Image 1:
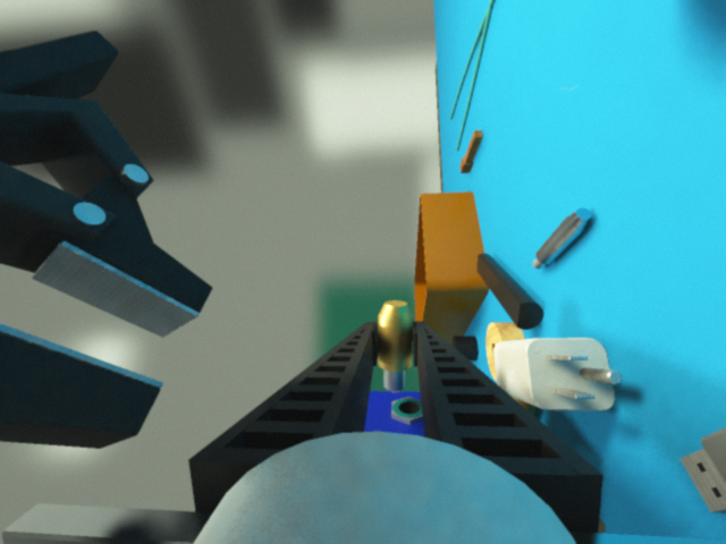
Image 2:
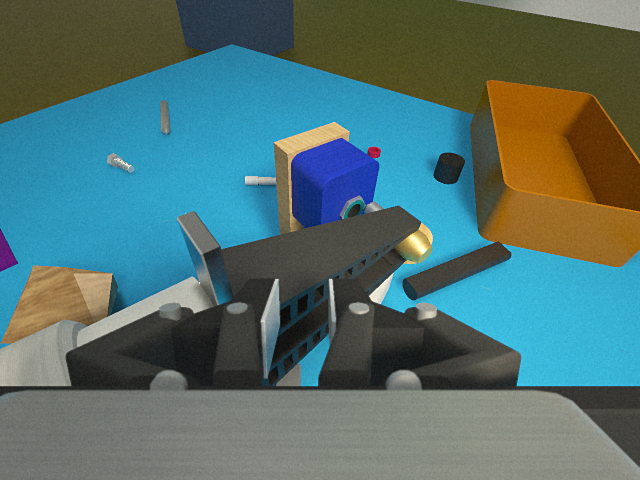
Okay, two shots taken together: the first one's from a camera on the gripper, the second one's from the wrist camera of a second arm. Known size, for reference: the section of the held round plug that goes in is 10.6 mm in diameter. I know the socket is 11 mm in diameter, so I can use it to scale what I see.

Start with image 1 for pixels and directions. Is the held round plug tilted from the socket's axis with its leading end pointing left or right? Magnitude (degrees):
3 degrees left

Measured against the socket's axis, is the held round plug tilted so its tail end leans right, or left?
Right

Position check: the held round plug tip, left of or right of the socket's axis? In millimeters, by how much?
7.6 mm left

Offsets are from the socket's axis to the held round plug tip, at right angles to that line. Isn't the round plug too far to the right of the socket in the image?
No

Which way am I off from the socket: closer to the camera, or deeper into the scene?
Deeper into the scene.

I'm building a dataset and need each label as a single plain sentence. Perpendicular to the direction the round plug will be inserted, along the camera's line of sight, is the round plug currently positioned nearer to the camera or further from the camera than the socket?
It is positioned further from the camera.
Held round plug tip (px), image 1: [394, 388]
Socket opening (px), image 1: [409, 407]
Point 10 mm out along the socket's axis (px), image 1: [408, 389]
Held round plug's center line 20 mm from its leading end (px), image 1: [394, 352]
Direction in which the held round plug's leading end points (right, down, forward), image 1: [-0.01, 0.99, 0.15]
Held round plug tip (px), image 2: [368, 207]
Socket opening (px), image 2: [354, 211]
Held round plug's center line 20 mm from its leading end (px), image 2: [391, 227]
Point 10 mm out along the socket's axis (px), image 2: [364, 220]
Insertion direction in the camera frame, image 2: [-0.60, -0.59, 0.54]
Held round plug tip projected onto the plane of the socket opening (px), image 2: [359, 200]
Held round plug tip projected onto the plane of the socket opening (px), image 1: [394, 403]

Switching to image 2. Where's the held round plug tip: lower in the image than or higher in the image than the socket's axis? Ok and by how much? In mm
7.6 mm higher
